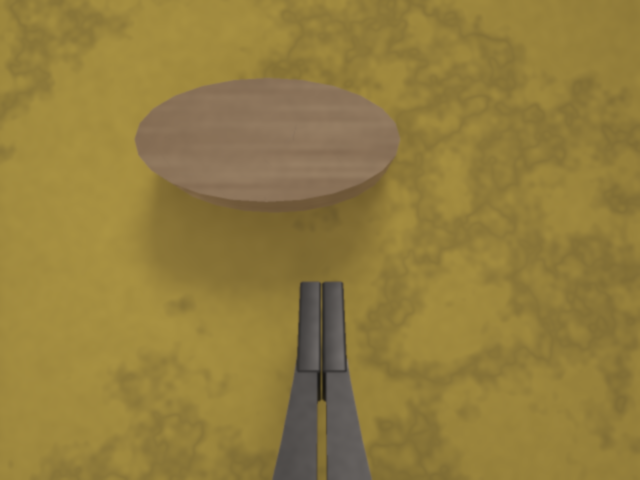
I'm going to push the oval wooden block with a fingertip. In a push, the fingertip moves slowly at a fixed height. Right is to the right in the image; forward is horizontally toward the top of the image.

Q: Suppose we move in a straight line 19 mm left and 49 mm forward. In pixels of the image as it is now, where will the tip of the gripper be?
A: [268, 155]

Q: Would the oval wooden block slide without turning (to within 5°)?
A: Yes

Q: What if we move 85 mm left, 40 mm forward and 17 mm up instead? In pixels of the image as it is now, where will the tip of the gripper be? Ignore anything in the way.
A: [45, 169]

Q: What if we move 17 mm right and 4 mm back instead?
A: [372, 310]

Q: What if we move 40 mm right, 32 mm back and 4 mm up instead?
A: [445, 400]
